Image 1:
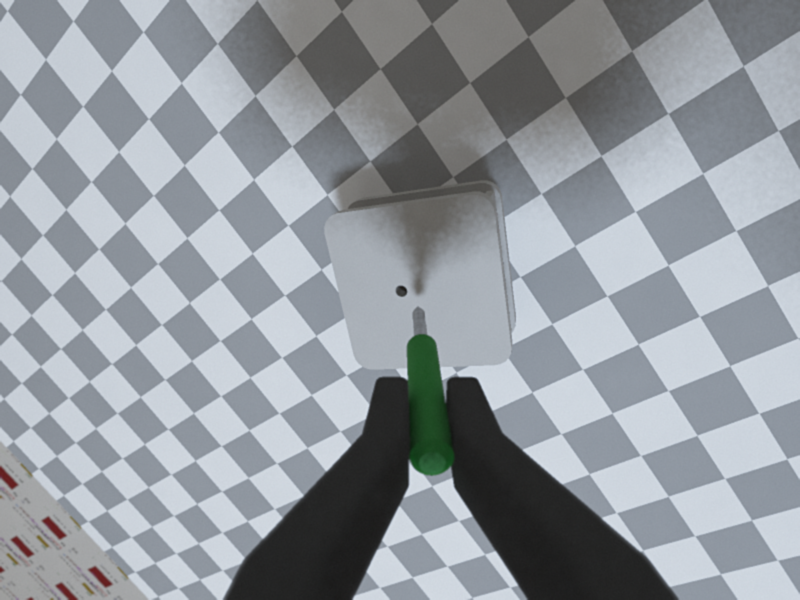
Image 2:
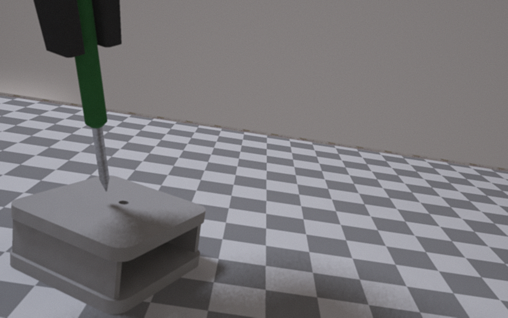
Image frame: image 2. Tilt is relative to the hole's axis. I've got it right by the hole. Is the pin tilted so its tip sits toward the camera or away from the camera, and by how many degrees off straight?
Tip away from the camera, 12°

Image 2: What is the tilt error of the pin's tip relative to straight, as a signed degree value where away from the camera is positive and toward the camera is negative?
+12°

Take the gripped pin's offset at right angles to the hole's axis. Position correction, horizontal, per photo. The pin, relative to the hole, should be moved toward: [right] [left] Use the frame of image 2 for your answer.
Right

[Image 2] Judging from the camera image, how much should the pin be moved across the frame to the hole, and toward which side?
8 mm toward the right

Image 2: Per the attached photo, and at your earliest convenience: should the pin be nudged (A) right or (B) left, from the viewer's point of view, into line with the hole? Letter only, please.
A

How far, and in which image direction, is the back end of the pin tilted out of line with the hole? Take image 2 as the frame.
10° to the left

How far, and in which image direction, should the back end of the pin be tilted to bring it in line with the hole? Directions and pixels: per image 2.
10° to the right

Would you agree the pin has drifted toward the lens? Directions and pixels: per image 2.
Yes
